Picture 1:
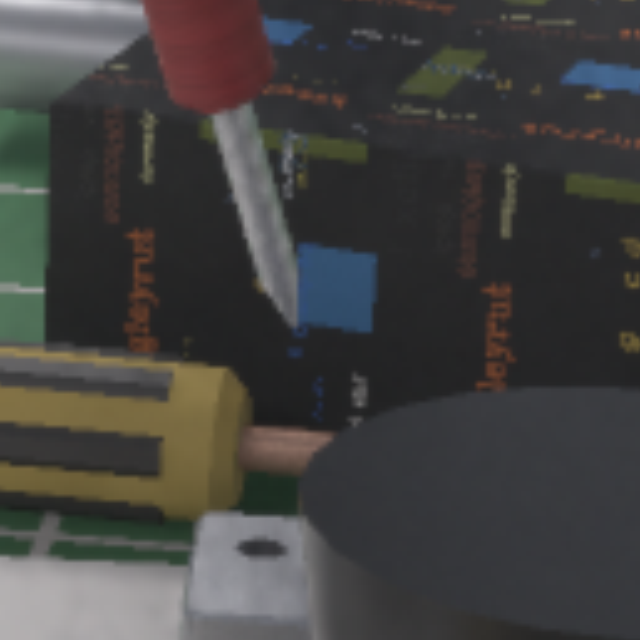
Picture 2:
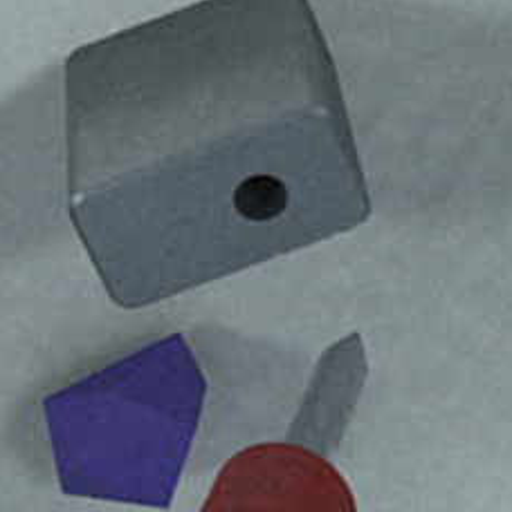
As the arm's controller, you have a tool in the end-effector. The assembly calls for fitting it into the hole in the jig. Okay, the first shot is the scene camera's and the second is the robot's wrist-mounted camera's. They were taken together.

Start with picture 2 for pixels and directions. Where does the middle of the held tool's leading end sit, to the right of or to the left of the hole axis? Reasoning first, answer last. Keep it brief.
Tip at (356, 334), hole at (260, 197)
Gap along the axis ≈ 26.8 mm
Pushed straight in, it lands at (324, 192)
Its miss has a component of 63.4 px right
Scale that way ≈ 8.84 px/mm
Offset = 63.4 / 8.84 = 7.2 mm
So: Right
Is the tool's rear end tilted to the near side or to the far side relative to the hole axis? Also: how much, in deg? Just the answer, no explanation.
Near side, 14°
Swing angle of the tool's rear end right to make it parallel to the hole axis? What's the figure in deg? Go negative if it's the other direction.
16
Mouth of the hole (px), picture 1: (261, 548)
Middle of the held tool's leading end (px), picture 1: (294, 325)
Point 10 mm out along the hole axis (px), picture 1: (265, 473)
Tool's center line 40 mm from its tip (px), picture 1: (211, 44)
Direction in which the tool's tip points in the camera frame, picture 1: [0.27, 0.77, 0.58]
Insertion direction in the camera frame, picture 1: [-0.03, 0.91, 0.42]
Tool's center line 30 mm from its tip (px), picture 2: (296, 479)
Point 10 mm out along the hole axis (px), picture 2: (269, 247)
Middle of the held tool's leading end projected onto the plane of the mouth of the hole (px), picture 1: (283, 528)
